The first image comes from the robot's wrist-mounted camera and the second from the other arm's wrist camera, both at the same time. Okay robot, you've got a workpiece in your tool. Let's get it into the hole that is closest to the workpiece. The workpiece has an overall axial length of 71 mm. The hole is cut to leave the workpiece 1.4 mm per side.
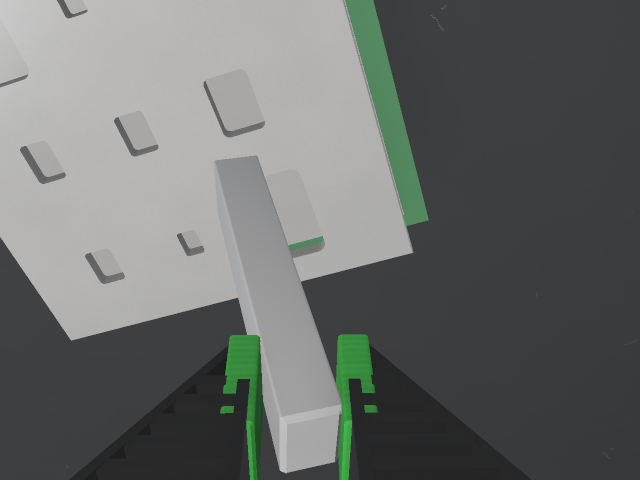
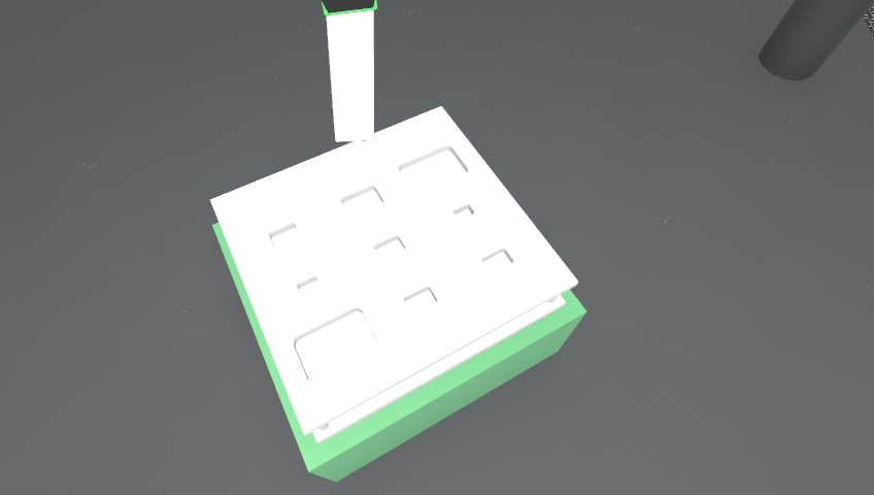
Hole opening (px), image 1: (234, 104)
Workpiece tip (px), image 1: (236, 183)
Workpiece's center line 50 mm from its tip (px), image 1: (282, 343)
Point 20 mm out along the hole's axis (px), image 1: (228, 133)
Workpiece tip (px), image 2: (354, 136)
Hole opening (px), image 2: (362, 200)
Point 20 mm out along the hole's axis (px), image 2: (356, 175)
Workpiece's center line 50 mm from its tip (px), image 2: (349, 15)
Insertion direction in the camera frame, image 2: [0.00, 0.49, 0.87]
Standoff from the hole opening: 42.4 mm
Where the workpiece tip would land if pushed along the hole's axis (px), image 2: (366, 193)
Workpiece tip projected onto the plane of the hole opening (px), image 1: (247, 112)

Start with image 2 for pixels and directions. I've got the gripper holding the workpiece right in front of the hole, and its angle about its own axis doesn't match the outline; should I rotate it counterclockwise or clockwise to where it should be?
Rotate it 17.7° counterclockwise.

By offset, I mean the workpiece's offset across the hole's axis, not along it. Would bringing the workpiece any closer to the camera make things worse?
No

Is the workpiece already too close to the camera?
No

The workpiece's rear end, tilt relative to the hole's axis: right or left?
Right

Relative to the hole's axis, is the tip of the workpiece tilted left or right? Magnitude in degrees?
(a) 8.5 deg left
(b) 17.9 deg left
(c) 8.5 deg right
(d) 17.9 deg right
a

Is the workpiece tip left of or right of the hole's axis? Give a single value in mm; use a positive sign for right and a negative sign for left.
2.8

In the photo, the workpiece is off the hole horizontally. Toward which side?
The right side

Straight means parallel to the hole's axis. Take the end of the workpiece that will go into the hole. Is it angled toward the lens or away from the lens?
Toward the lens

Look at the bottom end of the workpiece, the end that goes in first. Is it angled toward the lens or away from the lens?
toward

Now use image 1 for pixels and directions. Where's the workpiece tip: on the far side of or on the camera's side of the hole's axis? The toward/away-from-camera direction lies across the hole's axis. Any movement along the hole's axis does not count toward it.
Far side
